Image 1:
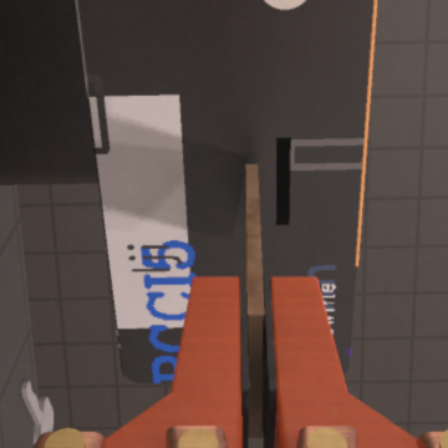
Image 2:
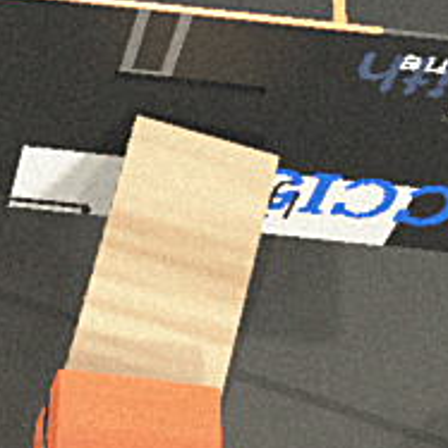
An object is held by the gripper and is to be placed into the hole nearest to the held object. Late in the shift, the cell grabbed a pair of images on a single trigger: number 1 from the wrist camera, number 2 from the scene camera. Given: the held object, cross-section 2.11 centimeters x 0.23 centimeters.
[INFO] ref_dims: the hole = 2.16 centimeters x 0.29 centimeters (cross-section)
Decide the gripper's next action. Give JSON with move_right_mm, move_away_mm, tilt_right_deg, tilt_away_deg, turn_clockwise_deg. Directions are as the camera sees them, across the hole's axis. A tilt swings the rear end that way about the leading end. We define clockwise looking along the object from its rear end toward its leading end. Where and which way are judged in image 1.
{"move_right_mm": 6.8, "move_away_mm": -3.7, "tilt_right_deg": 0, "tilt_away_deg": 11, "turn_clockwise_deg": -1}
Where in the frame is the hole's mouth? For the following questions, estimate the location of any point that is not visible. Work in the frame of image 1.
(283, 182)
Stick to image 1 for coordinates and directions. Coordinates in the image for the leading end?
(251, 212)
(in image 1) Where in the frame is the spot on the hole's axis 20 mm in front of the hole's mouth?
(288, 244)
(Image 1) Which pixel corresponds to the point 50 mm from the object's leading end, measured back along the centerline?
(254, 354)
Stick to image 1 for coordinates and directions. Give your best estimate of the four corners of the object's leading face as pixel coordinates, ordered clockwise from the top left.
(246, 163), (257, 163), (256, 258), (245, 258)
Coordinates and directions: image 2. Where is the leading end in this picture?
(206, 139)
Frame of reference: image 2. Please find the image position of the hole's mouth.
(189, 84)
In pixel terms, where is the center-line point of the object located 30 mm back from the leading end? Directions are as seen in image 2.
(160, 313)
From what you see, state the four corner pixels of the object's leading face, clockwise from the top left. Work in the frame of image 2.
(137, 114), (279, 155), (274, 164), (134, 123)
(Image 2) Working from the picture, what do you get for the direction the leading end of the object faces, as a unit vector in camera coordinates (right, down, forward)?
[0.29, -0.87, 0.40]
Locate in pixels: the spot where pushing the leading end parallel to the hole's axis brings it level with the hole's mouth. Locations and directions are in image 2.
(206, 113)
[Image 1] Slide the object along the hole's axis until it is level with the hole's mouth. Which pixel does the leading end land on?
(250, 199)
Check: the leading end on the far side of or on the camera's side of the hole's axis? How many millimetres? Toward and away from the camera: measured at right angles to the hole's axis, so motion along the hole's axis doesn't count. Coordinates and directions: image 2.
far side, 7.3 mm
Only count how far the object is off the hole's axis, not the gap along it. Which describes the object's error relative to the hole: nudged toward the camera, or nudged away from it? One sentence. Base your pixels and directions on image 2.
It's nudged away from the camera.
